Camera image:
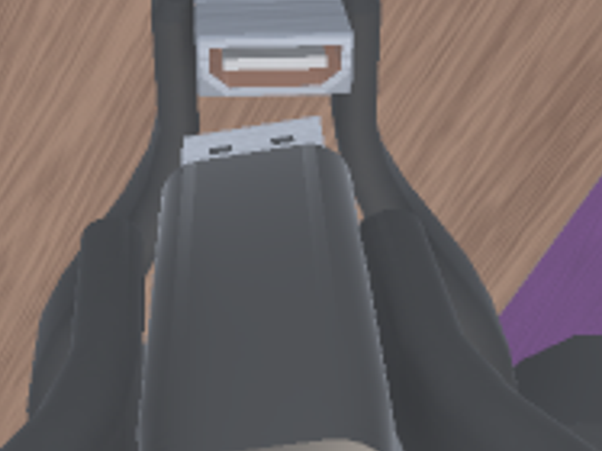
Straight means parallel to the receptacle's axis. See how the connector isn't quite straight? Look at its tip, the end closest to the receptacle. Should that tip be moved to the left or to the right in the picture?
Left

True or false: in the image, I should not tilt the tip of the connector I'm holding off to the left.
False

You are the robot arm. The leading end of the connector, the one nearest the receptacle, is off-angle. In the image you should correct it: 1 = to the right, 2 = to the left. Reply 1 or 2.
2

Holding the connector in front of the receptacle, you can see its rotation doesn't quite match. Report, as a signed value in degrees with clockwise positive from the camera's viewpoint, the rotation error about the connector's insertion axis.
-10 degrees

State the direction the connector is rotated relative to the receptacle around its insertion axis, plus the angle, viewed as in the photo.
counterclockwise, 10°

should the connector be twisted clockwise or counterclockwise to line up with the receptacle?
clockwise

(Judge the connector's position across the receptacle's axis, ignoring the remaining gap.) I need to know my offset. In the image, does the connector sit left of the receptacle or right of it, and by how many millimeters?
Left of it, 3 mm

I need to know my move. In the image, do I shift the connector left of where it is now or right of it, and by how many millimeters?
Right of it, 3 mm

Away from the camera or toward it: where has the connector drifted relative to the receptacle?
Away from it

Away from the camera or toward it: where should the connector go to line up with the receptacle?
Toward it
